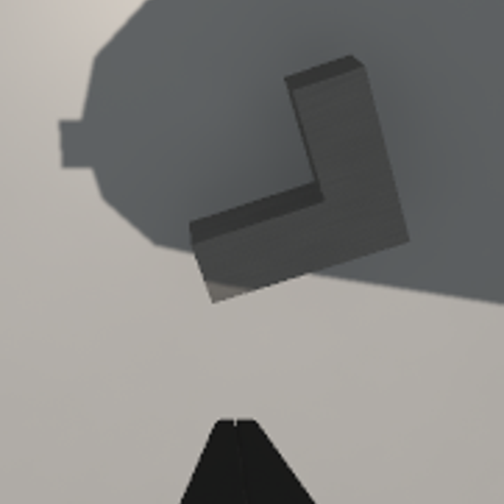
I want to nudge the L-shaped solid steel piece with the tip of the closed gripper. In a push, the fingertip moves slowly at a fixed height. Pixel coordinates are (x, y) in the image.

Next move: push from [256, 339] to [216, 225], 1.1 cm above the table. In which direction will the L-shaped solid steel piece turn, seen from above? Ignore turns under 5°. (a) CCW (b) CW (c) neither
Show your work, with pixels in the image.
In the image, it goes mostly up.
The center of mass is at [310, 195].
The push's line passes left of the center of mass.
Pushing up, left of the center of mass, turns it clockwise.
Answer: b
